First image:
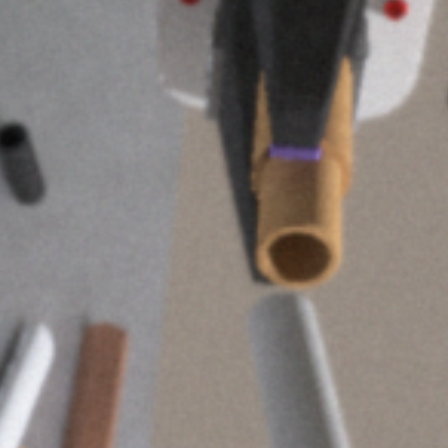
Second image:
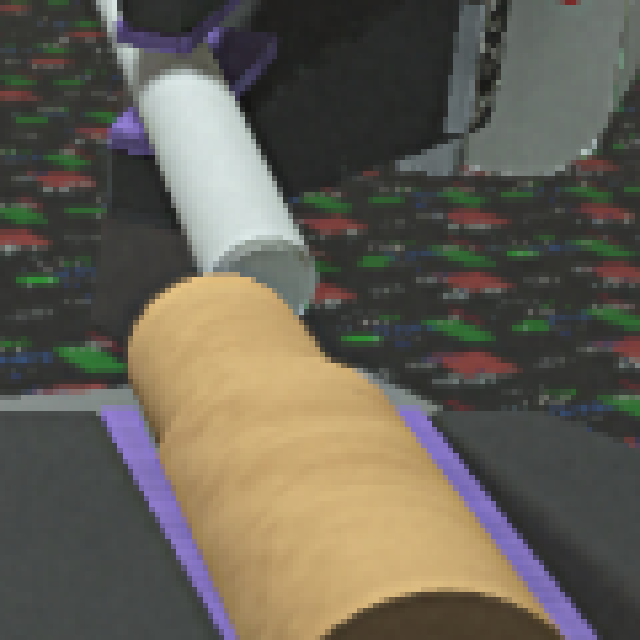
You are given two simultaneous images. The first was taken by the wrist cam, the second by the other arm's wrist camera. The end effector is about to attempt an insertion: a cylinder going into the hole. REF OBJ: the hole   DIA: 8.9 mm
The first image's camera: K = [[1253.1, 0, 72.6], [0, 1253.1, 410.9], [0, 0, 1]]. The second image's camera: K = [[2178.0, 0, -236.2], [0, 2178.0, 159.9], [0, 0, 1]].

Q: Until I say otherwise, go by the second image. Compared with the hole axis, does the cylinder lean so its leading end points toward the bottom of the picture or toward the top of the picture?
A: Down
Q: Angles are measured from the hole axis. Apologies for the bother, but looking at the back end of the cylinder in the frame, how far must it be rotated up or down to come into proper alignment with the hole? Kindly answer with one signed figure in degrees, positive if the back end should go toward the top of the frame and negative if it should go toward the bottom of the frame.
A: -11°
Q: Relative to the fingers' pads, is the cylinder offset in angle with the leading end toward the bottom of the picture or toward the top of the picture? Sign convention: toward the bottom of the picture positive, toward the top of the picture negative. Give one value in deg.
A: 1
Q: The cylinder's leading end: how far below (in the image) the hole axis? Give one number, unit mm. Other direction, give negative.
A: 3
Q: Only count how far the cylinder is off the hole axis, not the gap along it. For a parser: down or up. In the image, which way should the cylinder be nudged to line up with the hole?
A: up
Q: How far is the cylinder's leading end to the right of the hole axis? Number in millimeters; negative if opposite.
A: 8
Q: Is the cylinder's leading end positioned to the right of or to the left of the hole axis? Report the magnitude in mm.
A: 8 mm right
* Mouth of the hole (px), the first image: (297, 257)
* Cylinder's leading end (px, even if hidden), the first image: (278, 314)
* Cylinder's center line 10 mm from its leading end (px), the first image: (291, 371)
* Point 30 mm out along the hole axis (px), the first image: (291, 410)
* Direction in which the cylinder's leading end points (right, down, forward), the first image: [-0.04, -0.72, 0.69]
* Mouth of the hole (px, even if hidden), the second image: (215, 356)
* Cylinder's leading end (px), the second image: (264, 288)
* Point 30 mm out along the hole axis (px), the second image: (138, 221)
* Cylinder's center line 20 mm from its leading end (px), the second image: (213, 169)
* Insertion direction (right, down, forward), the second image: [0.00, 0.26, -0.96]
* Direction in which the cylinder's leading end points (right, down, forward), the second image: [0.01, 0.44, -0.90]
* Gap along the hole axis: 22 mm
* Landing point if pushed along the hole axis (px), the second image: (338, 396)
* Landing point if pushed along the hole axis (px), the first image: (284, 207)
